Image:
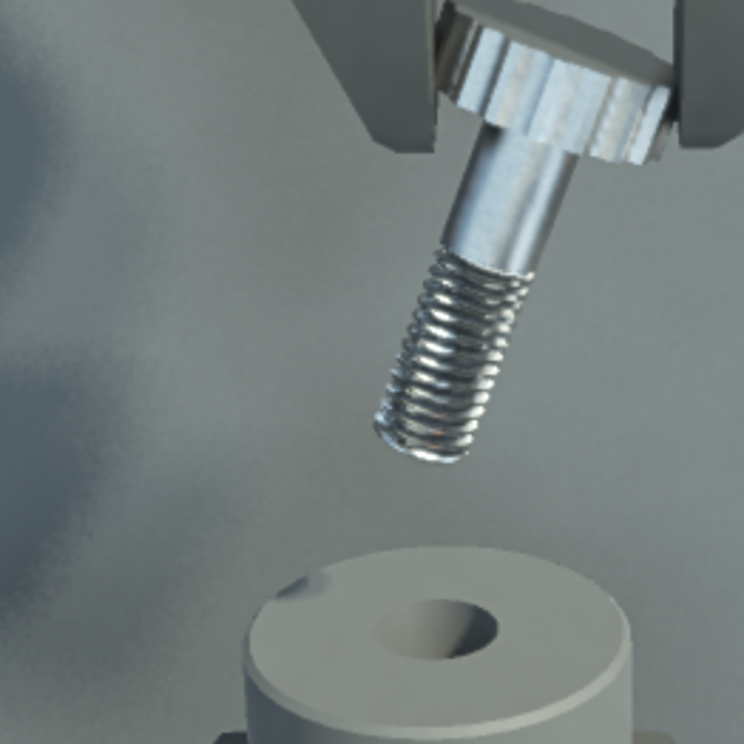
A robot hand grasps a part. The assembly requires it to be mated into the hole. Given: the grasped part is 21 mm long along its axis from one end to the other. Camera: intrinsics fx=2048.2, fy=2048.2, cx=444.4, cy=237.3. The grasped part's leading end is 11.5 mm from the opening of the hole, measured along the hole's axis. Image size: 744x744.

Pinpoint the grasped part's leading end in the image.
[418, 441]
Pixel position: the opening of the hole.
[436, 628]
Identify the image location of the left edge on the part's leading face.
[372, 426]
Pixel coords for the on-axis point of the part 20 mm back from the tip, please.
[558, 65]
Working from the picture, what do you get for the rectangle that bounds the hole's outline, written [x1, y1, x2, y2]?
[373, 599, 498, 659]
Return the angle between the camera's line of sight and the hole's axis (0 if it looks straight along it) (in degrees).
62°
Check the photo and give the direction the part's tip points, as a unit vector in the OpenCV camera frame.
[-0.33, 0.90, 0.28]
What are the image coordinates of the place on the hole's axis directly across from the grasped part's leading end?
[429, 424]
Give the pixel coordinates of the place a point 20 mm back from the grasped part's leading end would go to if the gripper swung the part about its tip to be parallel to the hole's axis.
[404, 41]
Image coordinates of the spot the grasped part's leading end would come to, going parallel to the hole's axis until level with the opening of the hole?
[426, 649]
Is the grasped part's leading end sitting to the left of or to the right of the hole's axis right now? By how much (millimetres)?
Left, 0.6 mm
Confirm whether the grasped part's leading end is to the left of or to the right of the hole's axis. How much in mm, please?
Left, 0.6 mm
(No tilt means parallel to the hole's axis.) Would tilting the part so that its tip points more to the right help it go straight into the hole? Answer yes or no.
yes
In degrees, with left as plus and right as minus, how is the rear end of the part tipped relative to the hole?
-21°
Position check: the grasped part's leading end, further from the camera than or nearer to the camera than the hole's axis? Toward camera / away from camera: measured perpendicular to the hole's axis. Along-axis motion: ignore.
Nearer
